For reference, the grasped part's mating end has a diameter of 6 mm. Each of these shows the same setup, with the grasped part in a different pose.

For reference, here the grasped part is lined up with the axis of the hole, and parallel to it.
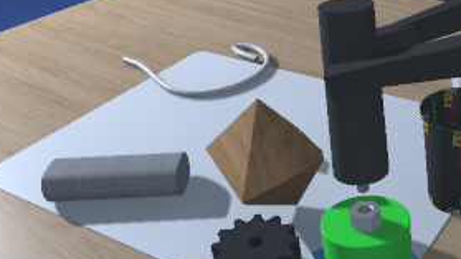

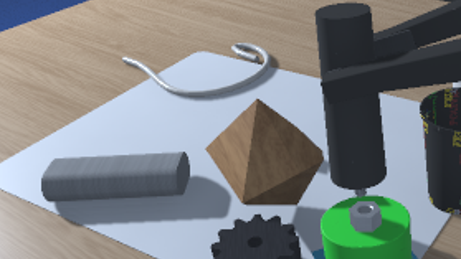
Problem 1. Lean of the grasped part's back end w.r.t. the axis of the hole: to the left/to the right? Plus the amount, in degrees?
0 deg
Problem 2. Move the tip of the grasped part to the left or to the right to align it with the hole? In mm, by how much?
Right, 1.3 mm
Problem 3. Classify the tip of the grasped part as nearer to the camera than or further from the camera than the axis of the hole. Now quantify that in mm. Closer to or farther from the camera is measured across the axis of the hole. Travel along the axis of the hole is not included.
Further, 0.4 mm

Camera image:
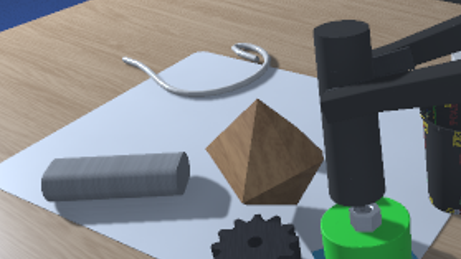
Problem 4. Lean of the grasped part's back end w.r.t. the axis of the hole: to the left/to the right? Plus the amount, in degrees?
0 deg
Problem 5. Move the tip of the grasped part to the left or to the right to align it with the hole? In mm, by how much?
Right, 2.6 mm
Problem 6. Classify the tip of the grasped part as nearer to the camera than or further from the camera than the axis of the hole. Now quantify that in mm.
Nearer, 5.7 mm

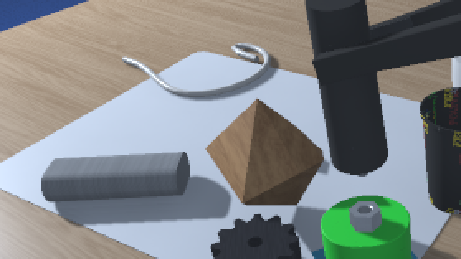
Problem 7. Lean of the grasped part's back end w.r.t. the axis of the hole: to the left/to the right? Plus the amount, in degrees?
Left, 3 deg
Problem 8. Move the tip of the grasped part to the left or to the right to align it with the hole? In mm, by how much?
Left, 0.5 mm
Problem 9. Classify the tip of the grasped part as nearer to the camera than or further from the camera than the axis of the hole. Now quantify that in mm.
Further, 1.8 mm

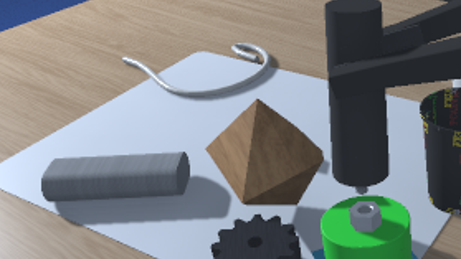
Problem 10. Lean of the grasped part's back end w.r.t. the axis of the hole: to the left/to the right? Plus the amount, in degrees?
Right, 2 deg
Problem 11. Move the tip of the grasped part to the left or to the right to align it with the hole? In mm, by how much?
Right, 0.6 mm
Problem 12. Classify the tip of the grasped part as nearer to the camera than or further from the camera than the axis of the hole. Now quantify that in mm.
Nearer, 2.1 mm

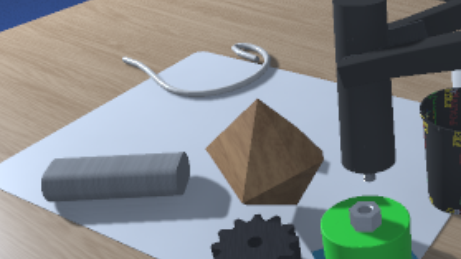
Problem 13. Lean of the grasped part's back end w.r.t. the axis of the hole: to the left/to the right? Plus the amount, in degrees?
Right, 1 deg
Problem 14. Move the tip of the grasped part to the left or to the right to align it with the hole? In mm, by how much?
Left, 3.7 mm
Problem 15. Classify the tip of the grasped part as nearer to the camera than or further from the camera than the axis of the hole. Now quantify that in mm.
Further, 11.3 mm

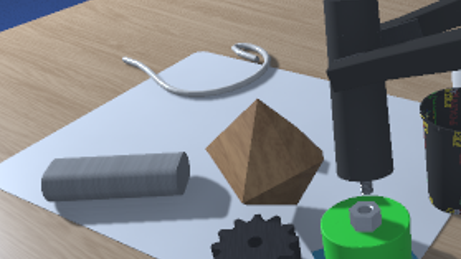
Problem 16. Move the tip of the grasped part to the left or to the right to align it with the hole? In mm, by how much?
Left, 1.8 mm
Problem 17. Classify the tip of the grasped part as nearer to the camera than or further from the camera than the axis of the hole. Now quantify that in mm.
Nearer, 4.3 mm

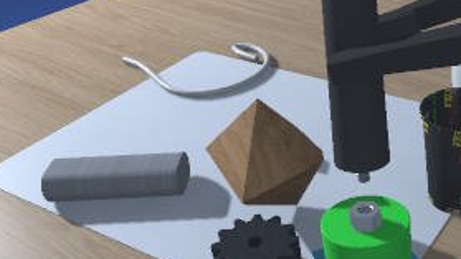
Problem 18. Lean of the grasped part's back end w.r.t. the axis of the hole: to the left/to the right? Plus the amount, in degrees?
0 deg
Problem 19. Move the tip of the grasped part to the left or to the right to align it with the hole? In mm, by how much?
Left, 0.8 mm
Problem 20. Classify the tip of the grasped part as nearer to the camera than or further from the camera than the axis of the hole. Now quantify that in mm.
Further, 3.8 mm
